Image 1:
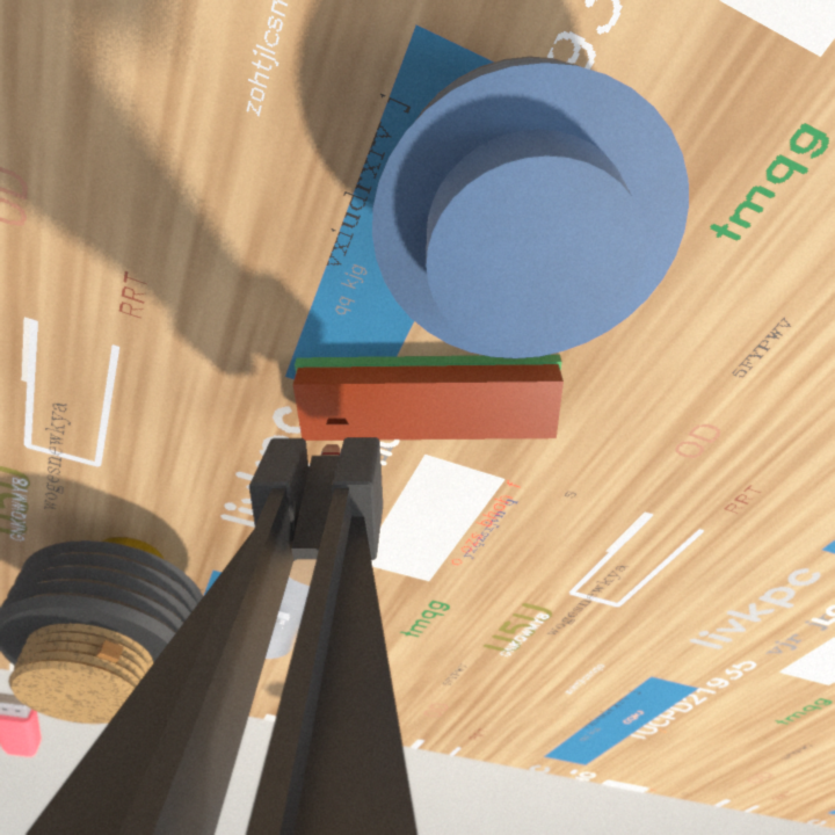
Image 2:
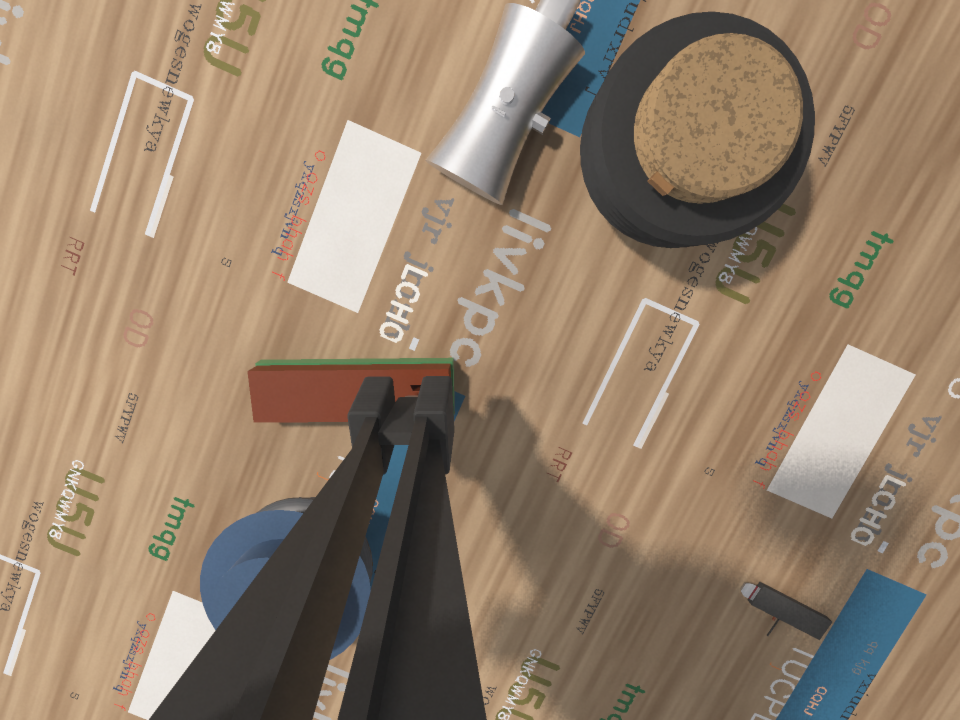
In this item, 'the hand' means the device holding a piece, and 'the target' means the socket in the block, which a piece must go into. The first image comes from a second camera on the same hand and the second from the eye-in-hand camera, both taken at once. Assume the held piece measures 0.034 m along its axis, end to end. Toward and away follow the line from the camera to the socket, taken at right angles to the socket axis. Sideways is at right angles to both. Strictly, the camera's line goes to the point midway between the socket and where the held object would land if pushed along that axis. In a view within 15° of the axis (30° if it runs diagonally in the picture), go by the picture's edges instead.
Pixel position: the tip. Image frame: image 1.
(332, 445)
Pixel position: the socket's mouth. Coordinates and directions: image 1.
(336, 421)
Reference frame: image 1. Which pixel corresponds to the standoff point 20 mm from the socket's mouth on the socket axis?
(327, 474)
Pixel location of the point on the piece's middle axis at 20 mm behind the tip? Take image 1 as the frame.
(322, 504)
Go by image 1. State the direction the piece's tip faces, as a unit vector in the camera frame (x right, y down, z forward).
[0.02, -0.61, 0.80]
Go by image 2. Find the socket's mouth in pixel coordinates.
(419, 388)
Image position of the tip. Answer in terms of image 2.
(415, 397)
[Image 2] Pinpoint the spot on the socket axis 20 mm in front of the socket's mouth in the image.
(410, 407)
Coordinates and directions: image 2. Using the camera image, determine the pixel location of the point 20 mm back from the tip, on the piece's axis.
(404, 419)
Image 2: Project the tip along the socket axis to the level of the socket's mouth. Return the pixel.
(419, 388)
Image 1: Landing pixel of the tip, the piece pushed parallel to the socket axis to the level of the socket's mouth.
(336, 421)
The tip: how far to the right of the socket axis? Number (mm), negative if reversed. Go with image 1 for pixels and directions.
0
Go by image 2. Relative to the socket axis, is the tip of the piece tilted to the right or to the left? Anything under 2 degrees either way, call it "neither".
neither
